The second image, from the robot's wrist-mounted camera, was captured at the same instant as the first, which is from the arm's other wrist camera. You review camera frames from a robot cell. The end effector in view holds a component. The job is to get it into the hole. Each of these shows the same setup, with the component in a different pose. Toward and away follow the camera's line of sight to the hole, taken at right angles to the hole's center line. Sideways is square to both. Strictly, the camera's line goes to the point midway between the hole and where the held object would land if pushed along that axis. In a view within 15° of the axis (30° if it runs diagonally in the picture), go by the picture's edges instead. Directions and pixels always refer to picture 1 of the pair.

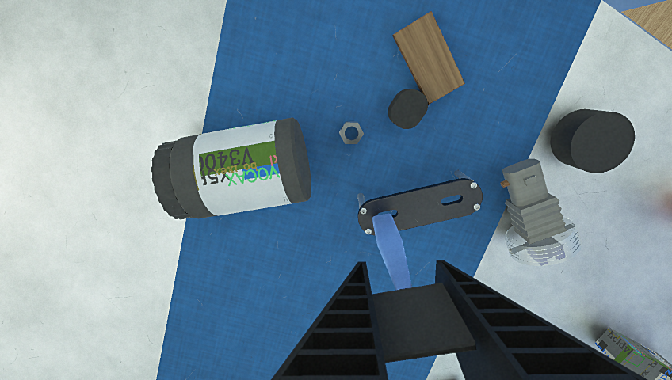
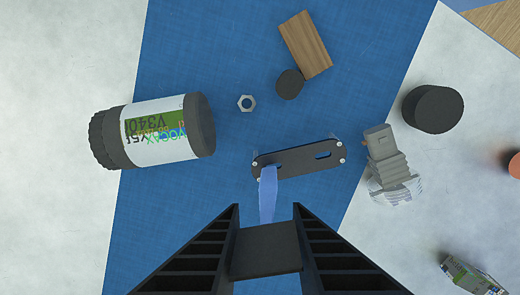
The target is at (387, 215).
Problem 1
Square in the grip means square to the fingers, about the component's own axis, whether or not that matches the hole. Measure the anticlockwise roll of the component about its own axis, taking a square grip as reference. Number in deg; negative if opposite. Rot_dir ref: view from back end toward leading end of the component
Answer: 10
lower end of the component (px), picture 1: (381, 216)
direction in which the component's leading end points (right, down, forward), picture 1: [0.06, -0.19, 0.98]

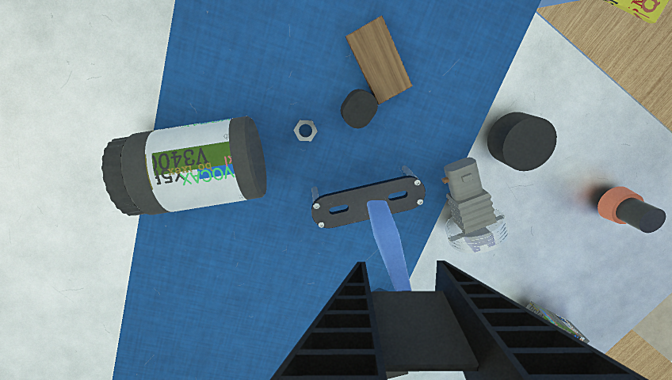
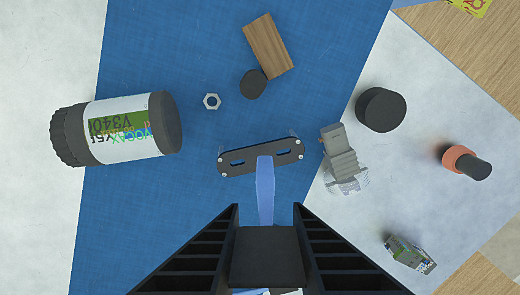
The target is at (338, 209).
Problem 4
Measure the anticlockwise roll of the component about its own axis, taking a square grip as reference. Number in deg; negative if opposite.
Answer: 0
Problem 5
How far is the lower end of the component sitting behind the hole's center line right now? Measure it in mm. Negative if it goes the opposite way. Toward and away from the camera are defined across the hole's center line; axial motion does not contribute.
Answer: -3.7
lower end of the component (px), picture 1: (376, 202)
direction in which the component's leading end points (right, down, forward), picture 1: [0.02, -0.29, 0.96]

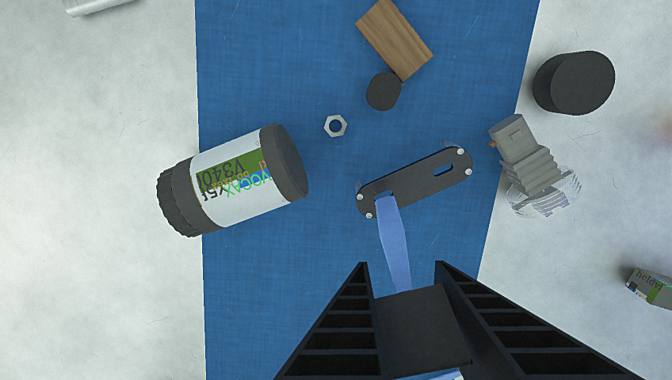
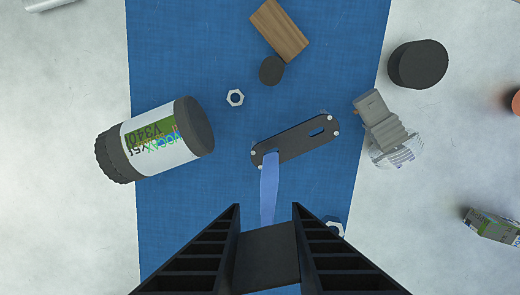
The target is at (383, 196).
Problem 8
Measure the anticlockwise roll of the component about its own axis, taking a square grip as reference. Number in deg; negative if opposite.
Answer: 16
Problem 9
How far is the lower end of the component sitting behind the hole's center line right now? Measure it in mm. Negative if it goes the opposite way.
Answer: -1.9
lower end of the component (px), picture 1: (384, 198)
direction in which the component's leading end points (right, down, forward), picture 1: [0.07, -0.31, 0.95]
